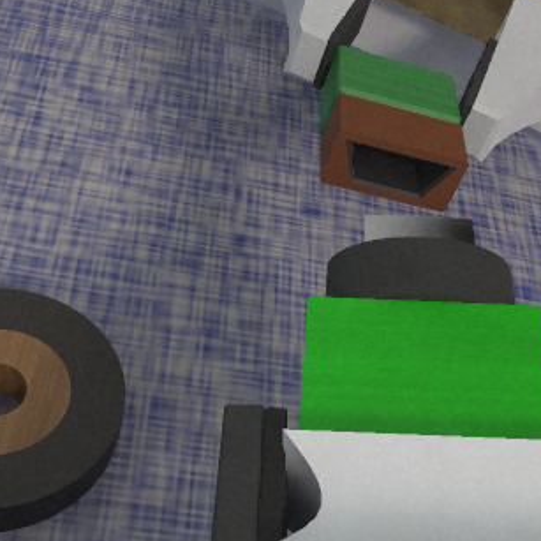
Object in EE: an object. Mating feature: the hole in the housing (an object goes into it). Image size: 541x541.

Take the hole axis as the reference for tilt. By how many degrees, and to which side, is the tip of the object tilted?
1.8° to the right
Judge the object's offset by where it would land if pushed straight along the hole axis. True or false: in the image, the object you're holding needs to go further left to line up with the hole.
True
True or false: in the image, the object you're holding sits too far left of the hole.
False
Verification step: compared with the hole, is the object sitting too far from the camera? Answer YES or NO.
YES
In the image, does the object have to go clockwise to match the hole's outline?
Yes.
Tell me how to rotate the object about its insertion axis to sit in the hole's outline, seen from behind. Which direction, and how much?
Clockwise, 16.1 degrees
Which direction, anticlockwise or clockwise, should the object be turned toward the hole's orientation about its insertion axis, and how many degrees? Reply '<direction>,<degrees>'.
clockwise,16.1
